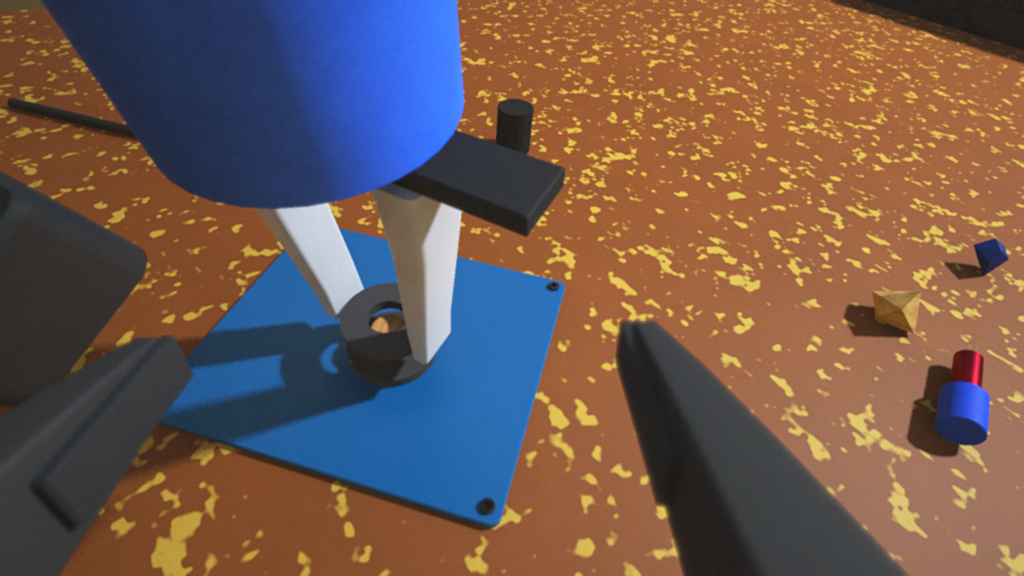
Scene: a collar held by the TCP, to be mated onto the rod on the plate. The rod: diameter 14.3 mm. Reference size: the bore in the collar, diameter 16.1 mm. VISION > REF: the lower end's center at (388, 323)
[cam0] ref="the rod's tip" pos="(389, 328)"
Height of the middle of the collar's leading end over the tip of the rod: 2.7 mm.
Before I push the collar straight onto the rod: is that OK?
Yes. It's lined up and straight, so guide it straight on.
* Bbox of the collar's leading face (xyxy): [341, 290, 434, 361]
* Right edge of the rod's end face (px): (407, 324)
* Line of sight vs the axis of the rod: 39.8°
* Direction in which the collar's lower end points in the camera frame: [-0.08, 0.69, 0.72]
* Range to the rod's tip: 20.7 cm
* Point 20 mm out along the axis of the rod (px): (383, 294)
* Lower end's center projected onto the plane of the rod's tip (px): (389, 327)
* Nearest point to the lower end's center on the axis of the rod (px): (388, 323)
